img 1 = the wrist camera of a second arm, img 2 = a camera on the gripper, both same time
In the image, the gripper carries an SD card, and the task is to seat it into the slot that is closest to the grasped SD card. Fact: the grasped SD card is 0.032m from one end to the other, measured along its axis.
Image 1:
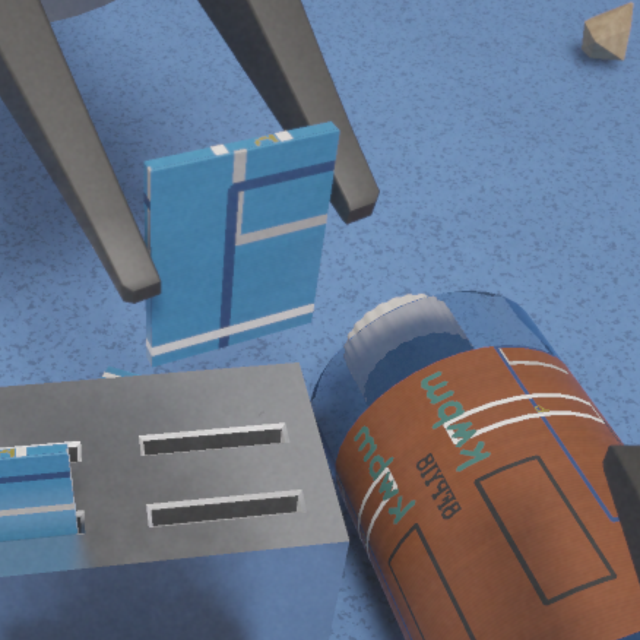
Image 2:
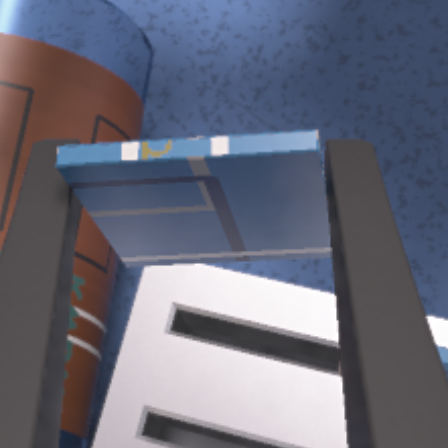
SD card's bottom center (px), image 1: (230,340)
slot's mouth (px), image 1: (226,508)
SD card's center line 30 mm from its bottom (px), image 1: (243,158)
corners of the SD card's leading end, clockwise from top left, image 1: (146,358), (304,314), (311,323), (151,368)
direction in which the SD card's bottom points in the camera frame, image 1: [-0.03, 0.72, 0.69]
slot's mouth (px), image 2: (254,338)
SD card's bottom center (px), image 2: (230,253)
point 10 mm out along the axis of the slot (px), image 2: (247,322)
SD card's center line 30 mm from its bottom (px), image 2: (188,156)
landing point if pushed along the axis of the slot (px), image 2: (263,332)
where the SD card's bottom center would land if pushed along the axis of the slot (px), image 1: (221,514)

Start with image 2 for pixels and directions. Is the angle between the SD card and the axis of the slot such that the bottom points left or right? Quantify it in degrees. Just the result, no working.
right, 0.4 degrees

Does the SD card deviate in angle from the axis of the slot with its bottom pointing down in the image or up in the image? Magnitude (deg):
down, 1.0 degrees

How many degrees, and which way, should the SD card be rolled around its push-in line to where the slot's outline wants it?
15.5° clockwise.

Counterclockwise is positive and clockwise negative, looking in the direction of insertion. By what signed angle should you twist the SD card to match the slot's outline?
-15.5°

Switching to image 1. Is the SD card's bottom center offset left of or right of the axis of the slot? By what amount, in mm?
left, 0.8 mm
